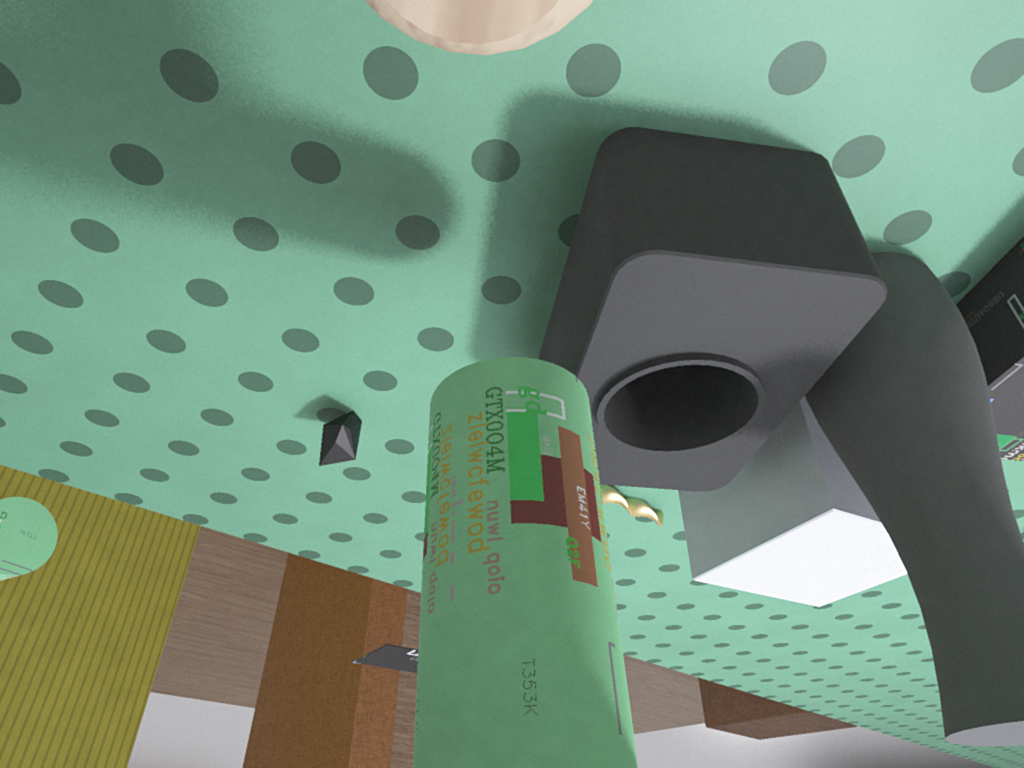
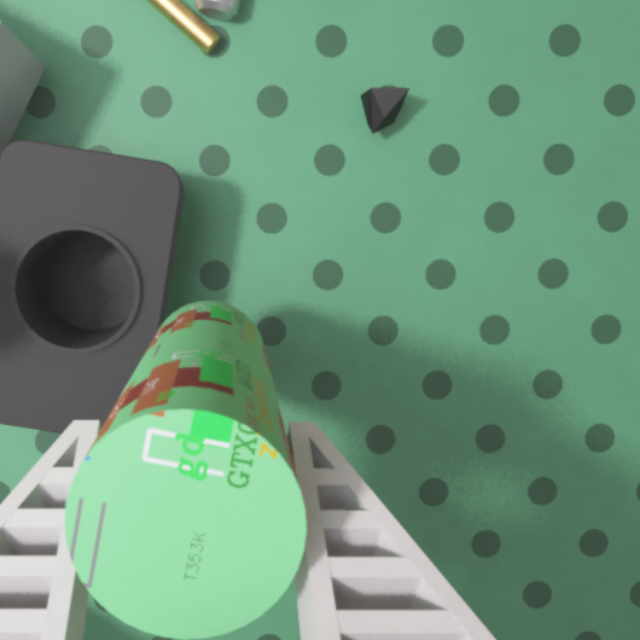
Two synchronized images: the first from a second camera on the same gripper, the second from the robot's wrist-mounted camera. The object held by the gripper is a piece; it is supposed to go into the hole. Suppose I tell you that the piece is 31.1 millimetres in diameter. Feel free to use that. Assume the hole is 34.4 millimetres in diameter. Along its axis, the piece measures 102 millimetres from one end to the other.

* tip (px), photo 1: (509, 408)
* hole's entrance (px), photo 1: (679, 411)
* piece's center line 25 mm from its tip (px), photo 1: (514, 524)
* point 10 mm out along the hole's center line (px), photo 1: (686, 449)
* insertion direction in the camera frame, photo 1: [0.00, -0.81, 0.59]
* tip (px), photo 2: (208, 356)
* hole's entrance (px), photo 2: (75, 289)
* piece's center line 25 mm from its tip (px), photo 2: (205, 378)
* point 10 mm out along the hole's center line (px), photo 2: (68, 293)
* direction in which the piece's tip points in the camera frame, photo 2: [0.03, -0.13, 0.99]
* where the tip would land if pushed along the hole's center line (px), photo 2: (208, 349)
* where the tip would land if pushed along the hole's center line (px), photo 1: (510, 364)

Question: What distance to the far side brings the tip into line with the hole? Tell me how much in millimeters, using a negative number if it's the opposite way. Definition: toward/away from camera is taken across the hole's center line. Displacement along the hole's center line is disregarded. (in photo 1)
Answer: +23

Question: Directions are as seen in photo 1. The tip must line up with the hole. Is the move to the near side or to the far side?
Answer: far side

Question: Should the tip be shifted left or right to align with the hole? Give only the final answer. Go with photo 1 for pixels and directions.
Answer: right

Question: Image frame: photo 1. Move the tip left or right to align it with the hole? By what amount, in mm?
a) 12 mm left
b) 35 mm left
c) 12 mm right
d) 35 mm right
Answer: d

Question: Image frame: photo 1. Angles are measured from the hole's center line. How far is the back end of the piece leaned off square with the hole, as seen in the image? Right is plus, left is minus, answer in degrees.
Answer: 3°

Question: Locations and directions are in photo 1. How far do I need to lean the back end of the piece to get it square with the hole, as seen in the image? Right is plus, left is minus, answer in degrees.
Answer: -3°

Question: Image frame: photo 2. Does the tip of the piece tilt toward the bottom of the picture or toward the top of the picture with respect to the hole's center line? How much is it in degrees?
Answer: 1 degree up

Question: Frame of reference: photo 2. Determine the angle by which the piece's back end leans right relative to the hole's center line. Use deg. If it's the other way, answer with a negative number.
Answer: -2

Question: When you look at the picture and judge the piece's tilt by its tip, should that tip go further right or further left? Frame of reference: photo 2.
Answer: The tip should go further left.
